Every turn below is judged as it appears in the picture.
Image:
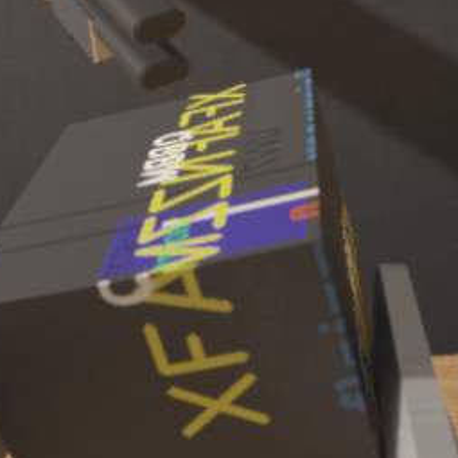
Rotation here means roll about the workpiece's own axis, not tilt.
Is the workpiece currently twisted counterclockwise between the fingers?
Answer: Yes
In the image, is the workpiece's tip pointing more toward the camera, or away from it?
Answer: Away
